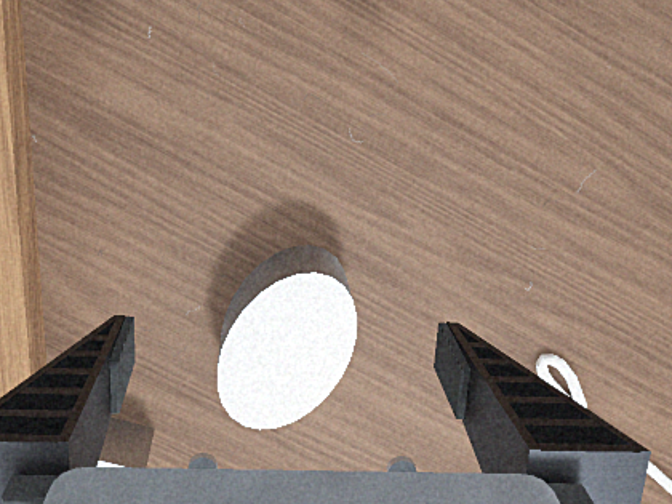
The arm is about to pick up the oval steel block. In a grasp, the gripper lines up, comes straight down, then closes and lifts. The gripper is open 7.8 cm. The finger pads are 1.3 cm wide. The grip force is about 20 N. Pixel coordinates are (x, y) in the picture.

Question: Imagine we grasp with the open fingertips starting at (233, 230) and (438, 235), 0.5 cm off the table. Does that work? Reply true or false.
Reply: false
